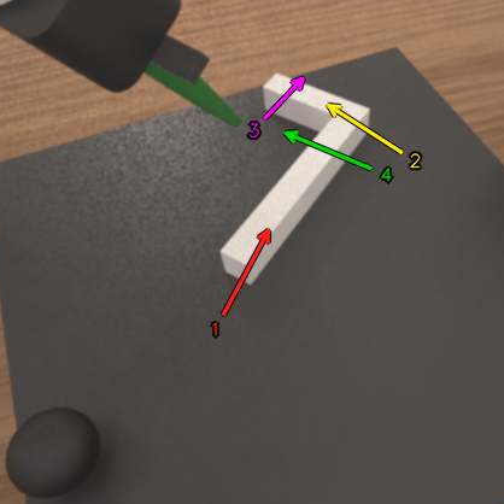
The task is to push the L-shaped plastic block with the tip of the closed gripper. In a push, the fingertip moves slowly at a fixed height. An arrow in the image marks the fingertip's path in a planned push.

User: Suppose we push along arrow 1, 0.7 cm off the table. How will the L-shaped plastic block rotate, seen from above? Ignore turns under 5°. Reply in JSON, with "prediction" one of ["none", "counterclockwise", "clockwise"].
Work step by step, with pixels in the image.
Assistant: The push goes from (223, 314) to (268, 231).
In the image, it goes mostly up.
The center of mass is at (304, 159).
The push's line passes through the center of mass.
Pushing up, through the center of mass, slides it with almost no turn.
Answer: {"prediction": "none"}
